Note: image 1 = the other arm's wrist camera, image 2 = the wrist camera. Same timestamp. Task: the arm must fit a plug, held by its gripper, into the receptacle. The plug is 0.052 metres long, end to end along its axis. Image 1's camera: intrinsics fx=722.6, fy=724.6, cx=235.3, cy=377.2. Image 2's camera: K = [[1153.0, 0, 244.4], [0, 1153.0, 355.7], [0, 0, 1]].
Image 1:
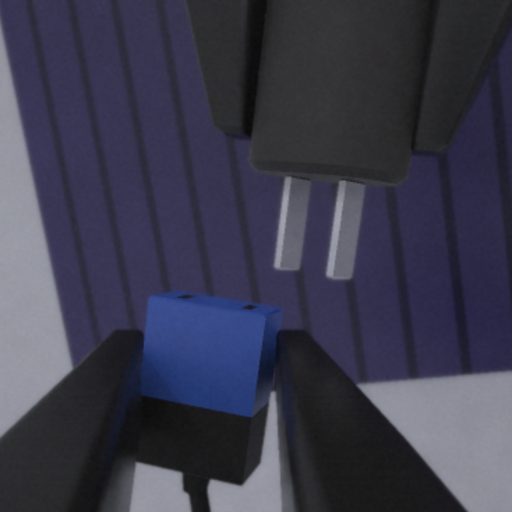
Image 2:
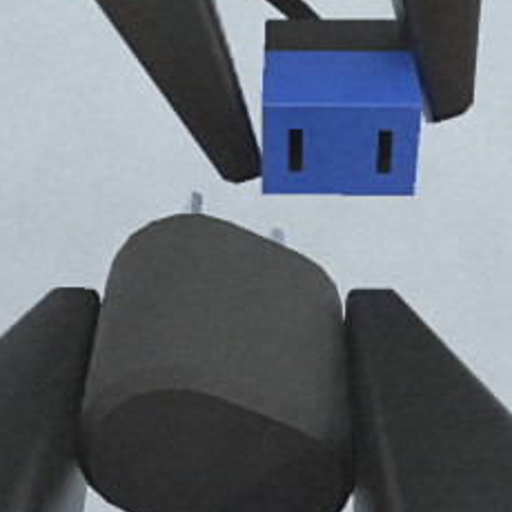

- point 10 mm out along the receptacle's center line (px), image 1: (224, 248)
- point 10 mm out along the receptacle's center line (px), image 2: (342, 185)
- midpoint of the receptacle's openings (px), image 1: (218, 301)
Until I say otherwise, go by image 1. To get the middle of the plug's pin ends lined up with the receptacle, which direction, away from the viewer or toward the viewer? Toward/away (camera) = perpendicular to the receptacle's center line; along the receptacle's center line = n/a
toward
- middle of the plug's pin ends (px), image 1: (312, 274)
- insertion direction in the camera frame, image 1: [-0.13, 0.97, 0.22]
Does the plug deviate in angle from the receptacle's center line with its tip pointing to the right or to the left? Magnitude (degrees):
right, 1°
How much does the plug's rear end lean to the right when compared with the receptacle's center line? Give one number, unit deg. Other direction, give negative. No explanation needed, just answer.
-1
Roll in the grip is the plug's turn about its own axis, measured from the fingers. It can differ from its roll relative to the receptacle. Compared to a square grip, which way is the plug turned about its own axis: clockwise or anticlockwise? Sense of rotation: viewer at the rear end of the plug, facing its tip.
clockwise
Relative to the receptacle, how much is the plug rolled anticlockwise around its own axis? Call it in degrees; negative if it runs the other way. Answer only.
-27
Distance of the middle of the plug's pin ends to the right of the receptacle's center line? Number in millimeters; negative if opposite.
17.2
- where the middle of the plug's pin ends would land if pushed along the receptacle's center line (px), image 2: (231, 202)
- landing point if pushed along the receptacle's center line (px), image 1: (306, 310)
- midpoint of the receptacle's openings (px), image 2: (339, 151)
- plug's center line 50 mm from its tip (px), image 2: (216, 463)
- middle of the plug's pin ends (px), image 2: (228, 227)
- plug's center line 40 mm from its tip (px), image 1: (341, 53)
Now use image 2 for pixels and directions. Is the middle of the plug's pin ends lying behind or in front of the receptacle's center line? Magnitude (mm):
behind, 8.3 mm
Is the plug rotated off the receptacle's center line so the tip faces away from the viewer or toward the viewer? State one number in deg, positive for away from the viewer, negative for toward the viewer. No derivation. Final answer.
0
